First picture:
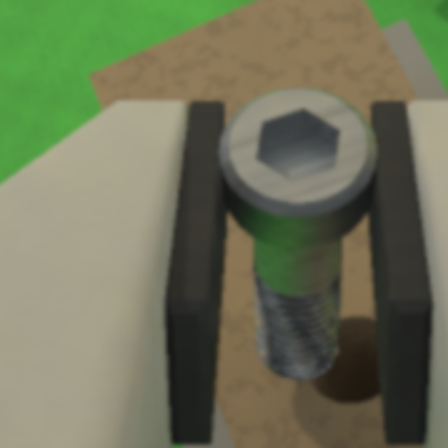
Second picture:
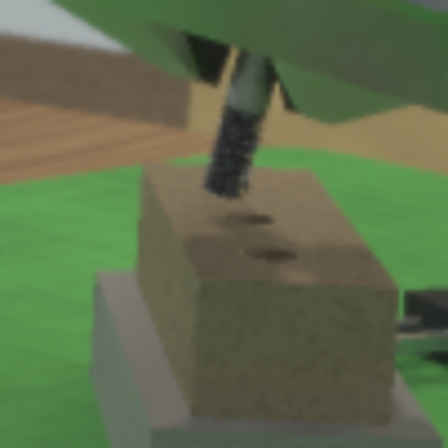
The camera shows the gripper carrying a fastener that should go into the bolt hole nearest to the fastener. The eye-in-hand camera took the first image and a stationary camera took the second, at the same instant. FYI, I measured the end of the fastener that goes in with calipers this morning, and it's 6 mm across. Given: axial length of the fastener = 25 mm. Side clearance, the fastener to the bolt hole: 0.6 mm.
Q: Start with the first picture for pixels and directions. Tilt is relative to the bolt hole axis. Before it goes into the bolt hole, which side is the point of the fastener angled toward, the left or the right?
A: It's angled toward the left.
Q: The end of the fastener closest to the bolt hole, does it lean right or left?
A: It leans left.
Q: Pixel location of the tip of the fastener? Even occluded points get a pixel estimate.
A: [297, 345]
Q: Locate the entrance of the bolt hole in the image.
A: [353, 359]
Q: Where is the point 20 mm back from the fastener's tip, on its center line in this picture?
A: [298, 188]
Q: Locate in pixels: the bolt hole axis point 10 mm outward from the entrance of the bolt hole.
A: [327, 291]
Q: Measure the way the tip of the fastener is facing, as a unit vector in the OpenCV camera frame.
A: [0.00, 0.56, 0.83]
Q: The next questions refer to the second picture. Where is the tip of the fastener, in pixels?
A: [222, 192]
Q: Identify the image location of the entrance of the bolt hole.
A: [247, 218]
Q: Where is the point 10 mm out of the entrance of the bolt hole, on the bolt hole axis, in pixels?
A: [251, 142]
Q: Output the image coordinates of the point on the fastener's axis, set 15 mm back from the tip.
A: [252, 84]
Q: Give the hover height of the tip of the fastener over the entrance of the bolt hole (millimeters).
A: 3 mm
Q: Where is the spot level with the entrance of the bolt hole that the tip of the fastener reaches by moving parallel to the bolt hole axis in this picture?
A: [220, 215]
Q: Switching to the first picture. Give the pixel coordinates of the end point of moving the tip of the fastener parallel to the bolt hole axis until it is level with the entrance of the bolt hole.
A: [306, 364]
